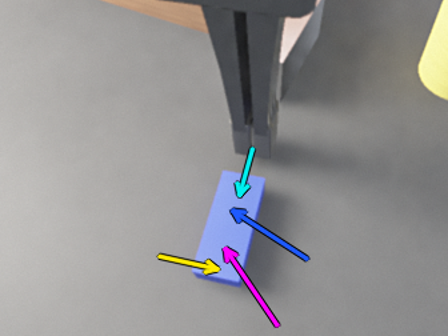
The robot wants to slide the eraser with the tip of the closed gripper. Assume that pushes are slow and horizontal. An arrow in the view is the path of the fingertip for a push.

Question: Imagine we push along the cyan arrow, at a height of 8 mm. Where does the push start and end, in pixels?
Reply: From [252, 149] to [239, 195]

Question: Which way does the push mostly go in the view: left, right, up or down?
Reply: down

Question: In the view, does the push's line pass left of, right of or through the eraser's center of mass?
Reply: Through it

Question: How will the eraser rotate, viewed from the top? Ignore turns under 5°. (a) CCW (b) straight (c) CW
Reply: b
